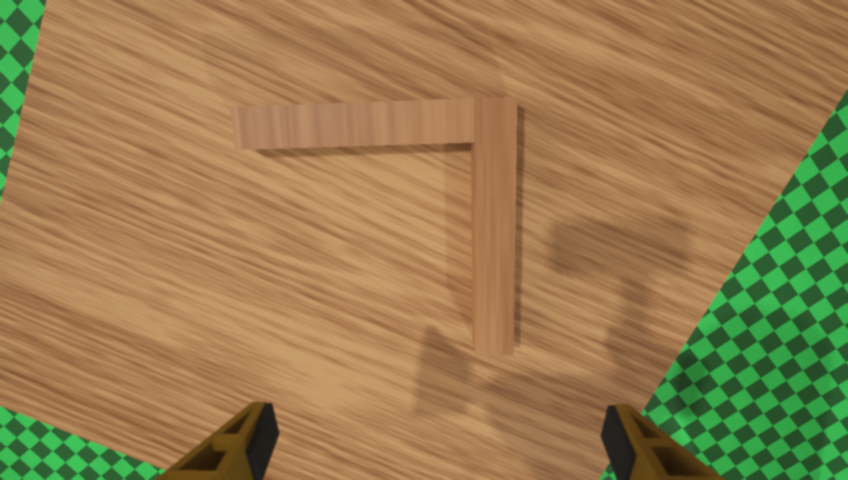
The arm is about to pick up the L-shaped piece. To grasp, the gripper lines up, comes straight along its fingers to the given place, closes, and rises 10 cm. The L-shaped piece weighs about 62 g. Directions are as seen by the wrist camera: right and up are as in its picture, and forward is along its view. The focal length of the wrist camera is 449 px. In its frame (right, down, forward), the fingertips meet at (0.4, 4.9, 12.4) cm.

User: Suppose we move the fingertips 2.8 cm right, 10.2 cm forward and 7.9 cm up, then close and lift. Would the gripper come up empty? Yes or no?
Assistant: No

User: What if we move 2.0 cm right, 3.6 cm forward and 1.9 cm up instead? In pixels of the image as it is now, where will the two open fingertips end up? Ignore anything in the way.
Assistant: (366, 324) and (620, 324)

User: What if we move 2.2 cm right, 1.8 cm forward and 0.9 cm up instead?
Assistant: (363, 367) and (649, 369)
